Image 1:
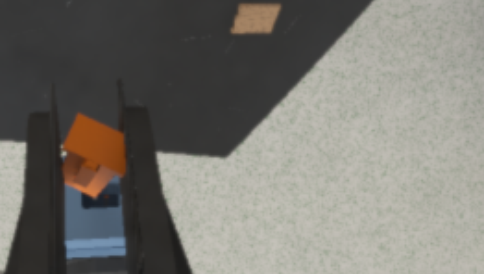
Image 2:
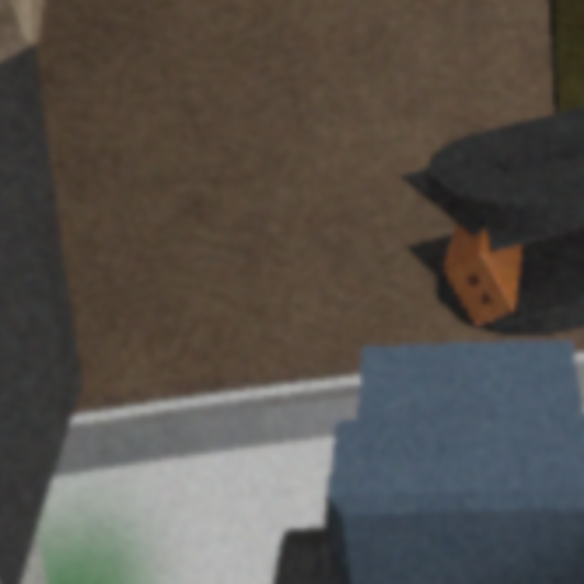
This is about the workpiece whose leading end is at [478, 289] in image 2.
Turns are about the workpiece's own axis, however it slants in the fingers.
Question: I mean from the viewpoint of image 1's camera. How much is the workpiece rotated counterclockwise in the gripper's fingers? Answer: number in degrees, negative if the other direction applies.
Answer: -27.3
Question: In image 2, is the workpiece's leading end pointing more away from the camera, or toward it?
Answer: Toward
